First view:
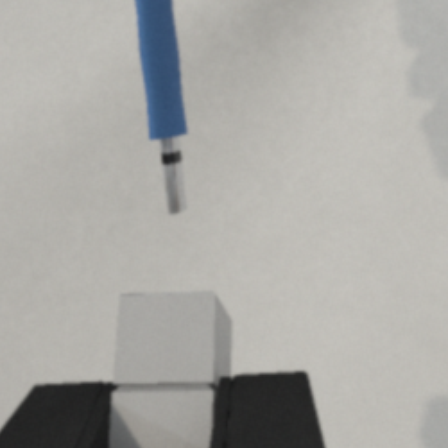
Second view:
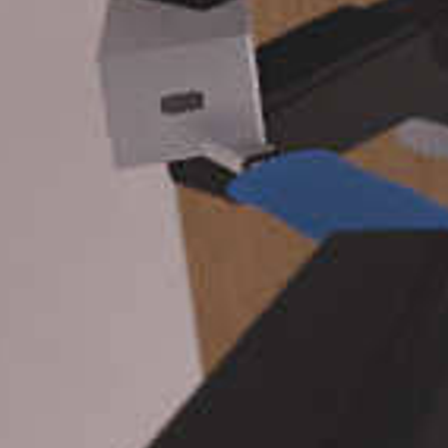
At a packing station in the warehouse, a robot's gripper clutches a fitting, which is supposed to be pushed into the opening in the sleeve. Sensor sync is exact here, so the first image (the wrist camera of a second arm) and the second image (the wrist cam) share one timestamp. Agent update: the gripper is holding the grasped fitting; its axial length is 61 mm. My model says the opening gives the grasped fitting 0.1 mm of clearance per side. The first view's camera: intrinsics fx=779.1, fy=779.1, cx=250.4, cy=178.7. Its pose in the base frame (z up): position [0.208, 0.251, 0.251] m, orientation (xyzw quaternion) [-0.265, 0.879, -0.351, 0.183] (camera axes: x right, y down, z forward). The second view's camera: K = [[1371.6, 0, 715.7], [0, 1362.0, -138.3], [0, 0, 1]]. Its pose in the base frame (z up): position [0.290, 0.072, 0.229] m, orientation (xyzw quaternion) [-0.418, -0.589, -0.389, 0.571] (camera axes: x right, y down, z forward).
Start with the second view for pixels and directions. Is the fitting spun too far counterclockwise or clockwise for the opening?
Clockwise
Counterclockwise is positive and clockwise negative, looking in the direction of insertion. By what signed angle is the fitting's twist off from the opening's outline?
-8°
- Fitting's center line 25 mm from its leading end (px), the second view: [382, 222]
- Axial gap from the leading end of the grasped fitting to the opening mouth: 12.5 mm
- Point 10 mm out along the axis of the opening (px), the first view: [181, 236]
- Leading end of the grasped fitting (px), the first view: [177, 211]
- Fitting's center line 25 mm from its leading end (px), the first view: [157, 30]
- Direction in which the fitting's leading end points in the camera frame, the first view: [0.10, 0.99, 0.11]
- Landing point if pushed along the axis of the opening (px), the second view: [219, 96]
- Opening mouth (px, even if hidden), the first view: [178, 305]
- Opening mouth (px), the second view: [182, 103]
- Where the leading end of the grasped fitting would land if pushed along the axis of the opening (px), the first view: [173, 299]
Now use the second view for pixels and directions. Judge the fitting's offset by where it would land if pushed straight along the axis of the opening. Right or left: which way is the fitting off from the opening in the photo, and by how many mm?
Right, 3.6 mm
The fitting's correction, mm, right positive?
-3.6 mm
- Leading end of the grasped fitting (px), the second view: [220, 143]
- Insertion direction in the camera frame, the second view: [-0.34, -0.20, 0.92]
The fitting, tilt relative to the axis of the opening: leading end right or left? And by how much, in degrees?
Left, 31 deg
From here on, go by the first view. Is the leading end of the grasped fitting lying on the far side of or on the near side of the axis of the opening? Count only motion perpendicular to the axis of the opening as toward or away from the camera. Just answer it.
Near side
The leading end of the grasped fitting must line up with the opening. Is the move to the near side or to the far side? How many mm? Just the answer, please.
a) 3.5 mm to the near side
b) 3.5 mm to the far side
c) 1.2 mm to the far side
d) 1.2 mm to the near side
b
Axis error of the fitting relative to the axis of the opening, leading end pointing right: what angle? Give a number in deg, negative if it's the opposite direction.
9
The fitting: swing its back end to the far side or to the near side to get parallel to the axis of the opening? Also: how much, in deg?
Far side, 29 deg
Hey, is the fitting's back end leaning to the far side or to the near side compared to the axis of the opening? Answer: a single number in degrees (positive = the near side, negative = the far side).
29
